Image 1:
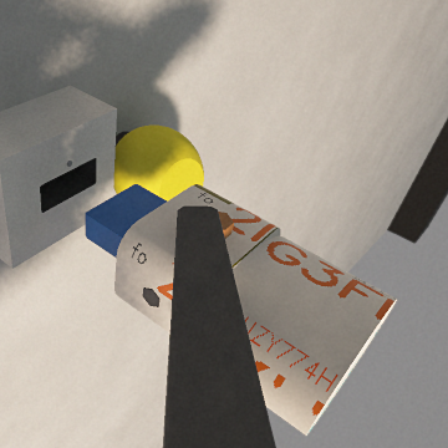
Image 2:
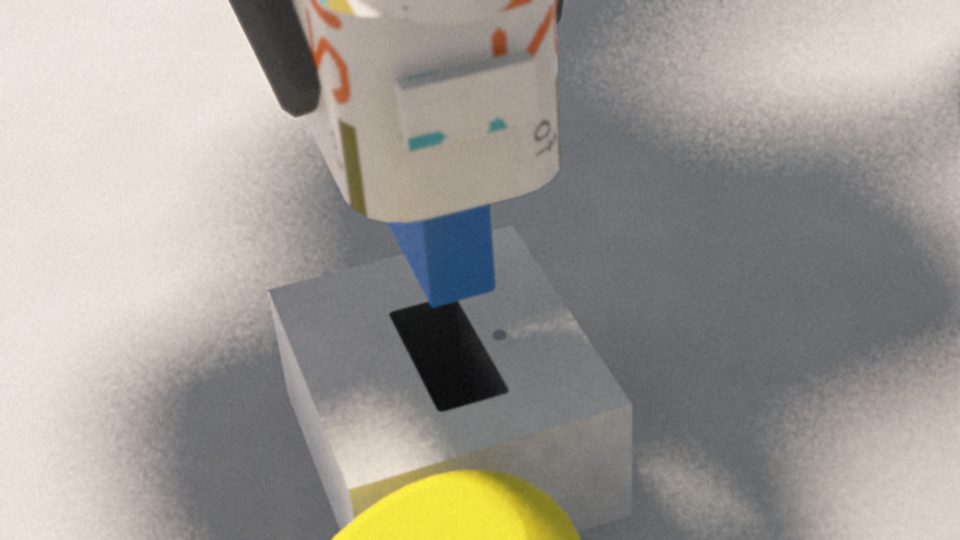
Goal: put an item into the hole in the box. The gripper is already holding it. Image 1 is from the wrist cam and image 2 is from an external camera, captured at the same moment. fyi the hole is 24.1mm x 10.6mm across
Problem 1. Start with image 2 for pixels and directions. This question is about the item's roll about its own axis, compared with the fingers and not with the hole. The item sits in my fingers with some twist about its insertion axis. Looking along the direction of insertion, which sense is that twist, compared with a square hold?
Clockwise
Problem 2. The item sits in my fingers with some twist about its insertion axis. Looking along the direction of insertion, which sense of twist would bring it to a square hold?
Counterclockwise
